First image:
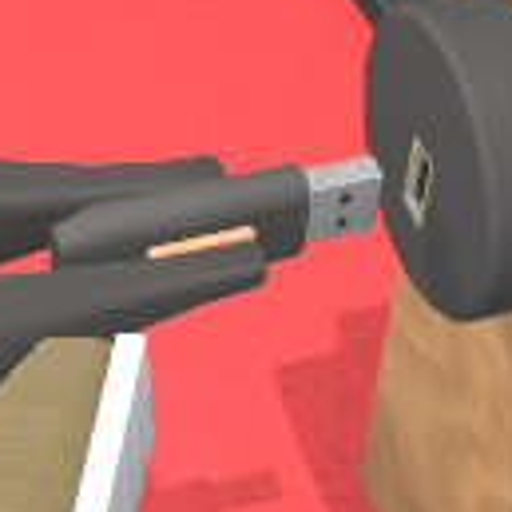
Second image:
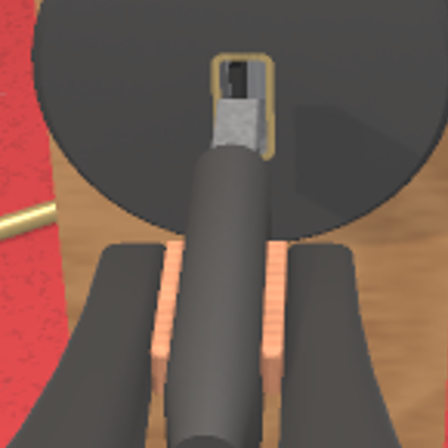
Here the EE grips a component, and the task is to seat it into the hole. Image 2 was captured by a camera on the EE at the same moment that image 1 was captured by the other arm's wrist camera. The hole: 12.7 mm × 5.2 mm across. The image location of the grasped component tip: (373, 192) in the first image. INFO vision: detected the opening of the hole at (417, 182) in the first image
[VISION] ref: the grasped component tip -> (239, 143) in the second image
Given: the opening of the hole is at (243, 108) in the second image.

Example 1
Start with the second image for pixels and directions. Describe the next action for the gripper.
It's lined up and straight, so push it straight in.
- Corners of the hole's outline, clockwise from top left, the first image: (416, 141), (429, 165), (418, 223), (405, 199)
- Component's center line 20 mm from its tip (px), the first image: (248, 220)
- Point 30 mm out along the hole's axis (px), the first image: (229, 224)
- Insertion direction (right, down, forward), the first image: [0.94, -0.22, 0.26]
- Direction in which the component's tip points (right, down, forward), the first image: [0.94, -0.22, 0.26]
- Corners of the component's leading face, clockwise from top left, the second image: (217, 97), (259, 97), (261, 188), (221, 188)
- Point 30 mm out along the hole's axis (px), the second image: (227, 278)
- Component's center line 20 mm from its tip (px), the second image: (228, 259)
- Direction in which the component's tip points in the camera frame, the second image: [0.00, -0.46, 0.89]
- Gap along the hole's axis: 7.1 mm
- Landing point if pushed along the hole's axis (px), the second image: (243, 108)
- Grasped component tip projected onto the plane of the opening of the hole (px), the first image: (417, 182)
